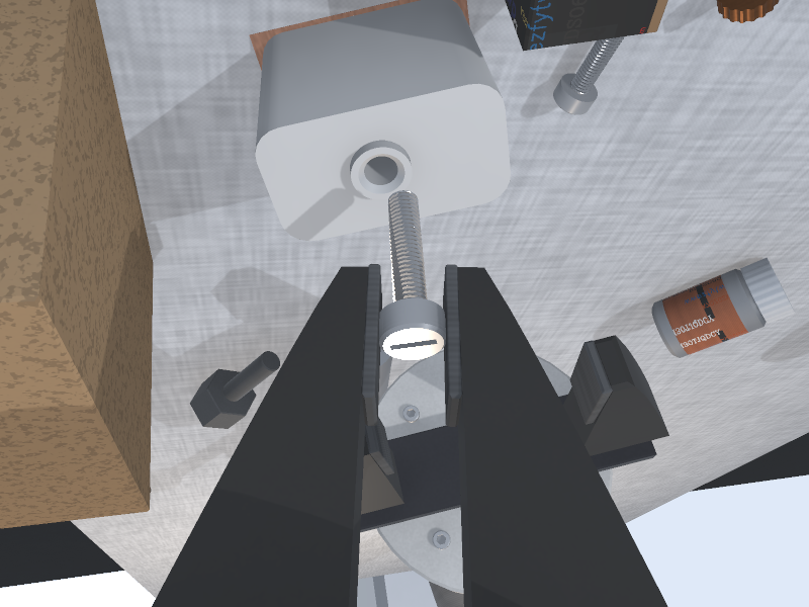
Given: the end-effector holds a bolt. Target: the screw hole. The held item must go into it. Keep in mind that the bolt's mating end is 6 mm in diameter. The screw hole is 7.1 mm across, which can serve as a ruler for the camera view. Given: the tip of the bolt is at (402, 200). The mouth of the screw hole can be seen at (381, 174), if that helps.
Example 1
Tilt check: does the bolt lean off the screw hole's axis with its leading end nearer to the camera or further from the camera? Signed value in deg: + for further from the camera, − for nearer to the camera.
-11
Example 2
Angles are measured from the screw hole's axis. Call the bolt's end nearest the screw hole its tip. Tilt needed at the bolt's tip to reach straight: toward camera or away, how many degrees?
Away, 11°
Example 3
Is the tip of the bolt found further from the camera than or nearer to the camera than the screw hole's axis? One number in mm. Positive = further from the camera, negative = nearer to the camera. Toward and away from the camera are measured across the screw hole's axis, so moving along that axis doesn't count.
-1.0
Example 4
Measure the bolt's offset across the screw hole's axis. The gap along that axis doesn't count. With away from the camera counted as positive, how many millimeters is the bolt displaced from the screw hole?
-1.0 mm
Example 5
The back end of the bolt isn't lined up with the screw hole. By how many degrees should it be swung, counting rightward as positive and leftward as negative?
+5°
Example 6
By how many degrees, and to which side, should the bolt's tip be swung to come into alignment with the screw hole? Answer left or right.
5 degrees, left
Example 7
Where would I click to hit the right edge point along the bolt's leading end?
(417, 198)
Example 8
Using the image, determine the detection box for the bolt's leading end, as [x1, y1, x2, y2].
[388, 189, 417, 210]
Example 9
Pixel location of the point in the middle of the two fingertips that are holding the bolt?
(412, 282)
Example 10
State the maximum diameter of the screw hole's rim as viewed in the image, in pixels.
34
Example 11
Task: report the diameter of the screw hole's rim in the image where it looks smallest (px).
29
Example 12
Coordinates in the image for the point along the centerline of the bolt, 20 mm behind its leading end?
(409, 283)
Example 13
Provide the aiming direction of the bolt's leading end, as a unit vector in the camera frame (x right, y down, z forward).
[-0.06, -0.82, 0.57]
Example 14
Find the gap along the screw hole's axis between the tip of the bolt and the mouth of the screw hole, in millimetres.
11.6
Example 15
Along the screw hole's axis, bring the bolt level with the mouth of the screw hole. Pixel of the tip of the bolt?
(396, 167)
